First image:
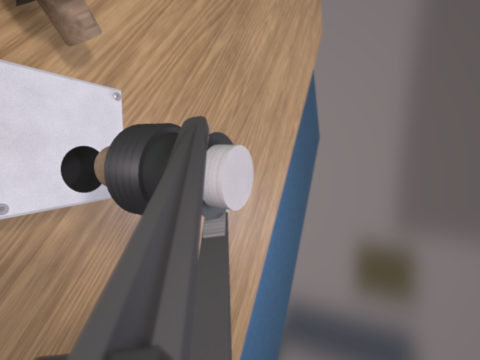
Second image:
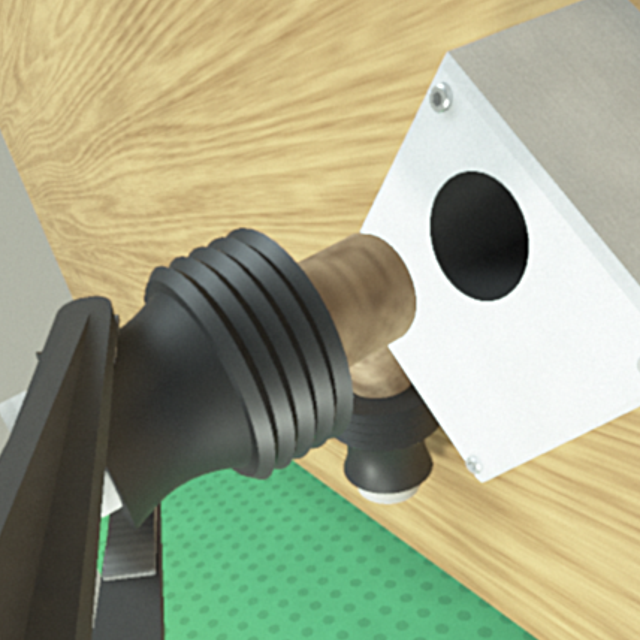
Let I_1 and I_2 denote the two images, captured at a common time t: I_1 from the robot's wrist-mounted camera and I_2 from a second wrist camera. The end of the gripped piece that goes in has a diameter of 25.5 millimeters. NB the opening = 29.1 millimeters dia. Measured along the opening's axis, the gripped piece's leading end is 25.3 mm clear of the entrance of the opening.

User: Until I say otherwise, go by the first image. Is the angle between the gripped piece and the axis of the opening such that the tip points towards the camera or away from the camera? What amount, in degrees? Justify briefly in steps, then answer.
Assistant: If it were straight, the gripped piece would be seen about 39° from end-on
It's seen about 35° from end-on
Its tail end leans 39 - 35 = 4° towards the camera, so its tip points away from the camera
=> 4° away
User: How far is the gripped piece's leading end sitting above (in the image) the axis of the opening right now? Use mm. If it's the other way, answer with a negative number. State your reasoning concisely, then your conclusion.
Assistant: Tip at [114, 166], opening at [85, 169]
Gap along the axis ≈ 25.3 mm
Pushed straight in, it lands at [86, 165]
Its miss has a component of 4.3 px up in the image
Scale that way ≈ 1.58 px/mm
Offset = 4.3 / 1.58 = 2.7 mm
=> 2.7
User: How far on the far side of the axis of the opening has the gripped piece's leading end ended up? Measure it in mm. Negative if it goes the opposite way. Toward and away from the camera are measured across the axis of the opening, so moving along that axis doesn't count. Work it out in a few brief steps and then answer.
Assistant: The first image: tip at [114, 166], opening at [85, 169]
The second image: tip at [377, 286], opening at [474, 239]
Let g be the gap along the axis, d the offset away from the first image's camera, and s the offset downward in the first image
s ≈ -2.7 mm
In the first image it looks 14.3 mm out along the axis: 0.56 g + 0.83 d + 0.01 s = 14.3
In the second image it looks 0.5 mm across the axis (down is positive): -0.97 d - 0.26 s = 0.5
Solving: g = 25.3 mm, d = 0.2 mm
=> 0.2
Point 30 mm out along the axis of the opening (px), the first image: [119, 171]
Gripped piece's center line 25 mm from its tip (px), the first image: [143, 169]
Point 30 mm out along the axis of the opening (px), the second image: [365, 289]
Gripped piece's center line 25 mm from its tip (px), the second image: [286, 335]
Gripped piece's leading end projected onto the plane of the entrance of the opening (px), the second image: [467, 245]
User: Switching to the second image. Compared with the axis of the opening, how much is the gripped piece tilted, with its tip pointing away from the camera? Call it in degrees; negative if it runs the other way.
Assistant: 2
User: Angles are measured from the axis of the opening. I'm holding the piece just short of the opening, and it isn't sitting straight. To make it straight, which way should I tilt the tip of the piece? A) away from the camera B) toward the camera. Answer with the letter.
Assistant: B
